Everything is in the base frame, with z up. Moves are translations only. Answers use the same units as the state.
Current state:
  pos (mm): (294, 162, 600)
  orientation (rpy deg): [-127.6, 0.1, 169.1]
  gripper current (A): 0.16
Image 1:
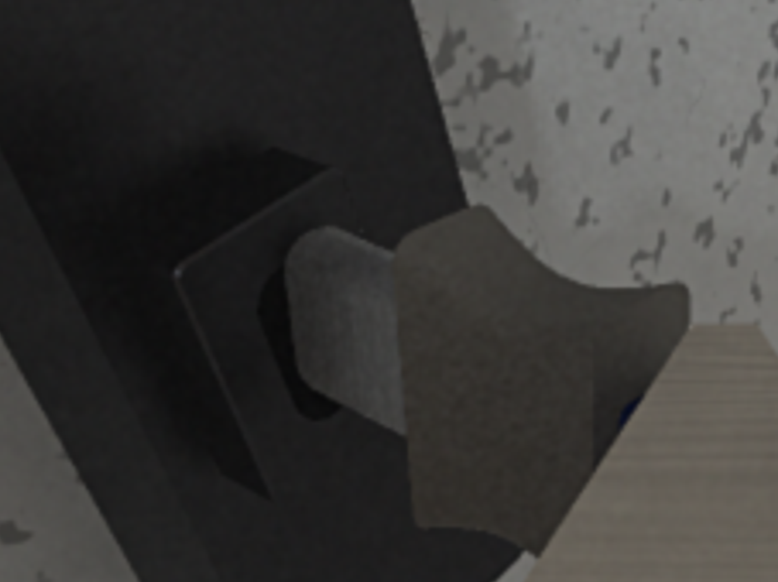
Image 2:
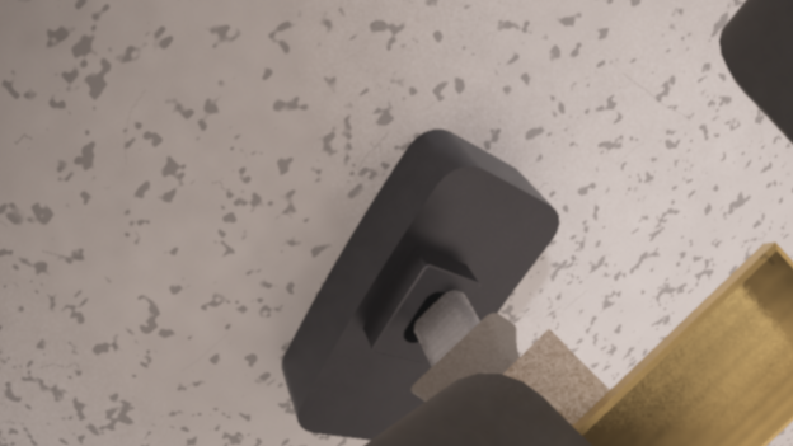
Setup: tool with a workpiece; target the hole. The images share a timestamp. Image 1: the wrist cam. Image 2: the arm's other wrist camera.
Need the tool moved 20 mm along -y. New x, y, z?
(294, 142, 600)
